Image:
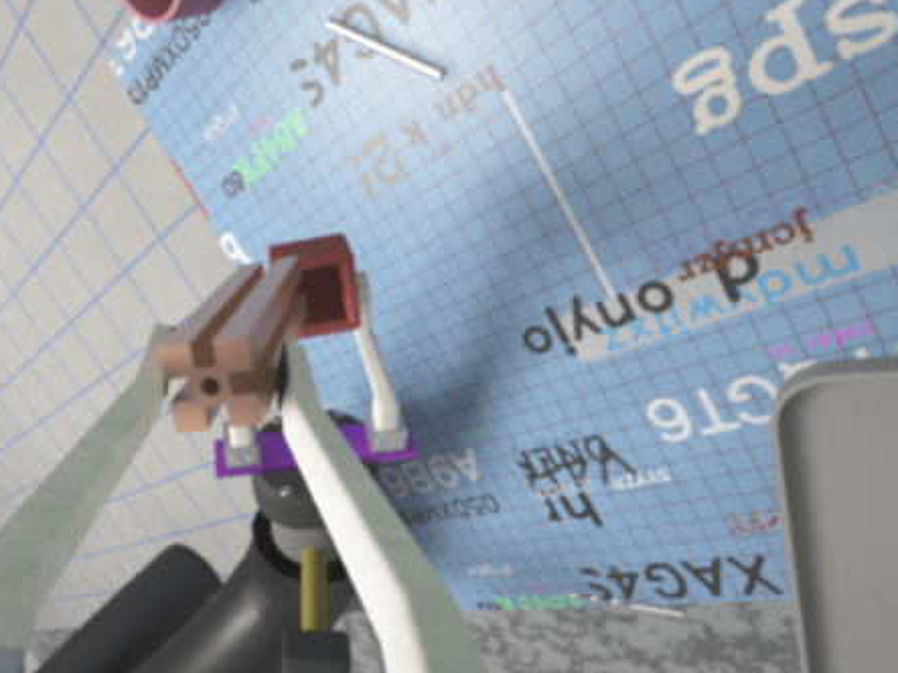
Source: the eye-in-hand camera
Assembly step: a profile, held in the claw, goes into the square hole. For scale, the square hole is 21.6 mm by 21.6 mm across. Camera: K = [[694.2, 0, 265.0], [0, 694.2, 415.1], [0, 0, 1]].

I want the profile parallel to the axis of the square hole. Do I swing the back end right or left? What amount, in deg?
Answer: Right, 9°

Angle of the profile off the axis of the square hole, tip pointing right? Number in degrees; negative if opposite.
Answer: 9

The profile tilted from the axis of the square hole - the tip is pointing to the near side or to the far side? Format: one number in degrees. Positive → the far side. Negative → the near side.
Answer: 10

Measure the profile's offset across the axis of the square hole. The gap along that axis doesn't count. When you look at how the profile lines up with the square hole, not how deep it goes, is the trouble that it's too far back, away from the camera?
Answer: No

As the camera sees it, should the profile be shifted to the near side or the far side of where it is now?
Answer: the far side

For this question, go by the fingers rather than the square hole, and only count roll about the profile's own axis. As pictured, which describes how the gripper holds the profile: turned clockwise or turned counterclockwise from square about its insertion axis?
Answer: It's held turned counterclockwise from square.

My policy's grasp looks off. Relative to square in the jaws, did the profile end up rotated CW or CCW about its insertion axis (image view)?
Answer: CCW

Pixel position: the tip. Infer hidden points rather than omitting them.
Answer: [274, 289]

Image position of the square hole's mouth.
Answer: [316, 298]

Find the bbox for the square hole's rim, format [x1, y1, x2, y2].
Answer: [282, 264, 349, 330]

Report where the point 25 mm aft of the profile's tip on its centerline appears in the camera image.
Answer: [263, 306]

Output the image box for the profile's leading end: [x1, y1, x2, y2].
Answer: [241, 255, 307, 321]

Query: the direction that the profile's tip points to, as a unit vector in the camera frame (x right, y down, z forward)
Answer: [0.15, -0.38, 0.91]

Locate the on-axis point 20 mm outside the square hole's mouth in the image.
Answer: [321, 319]

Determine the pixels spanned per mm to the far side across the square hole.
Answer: 2.6

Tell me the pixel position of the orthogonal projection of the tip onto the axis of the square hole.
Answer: [319, 308]

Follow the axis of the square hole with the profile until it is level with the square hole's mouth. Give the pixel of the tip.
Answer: [273, 279]
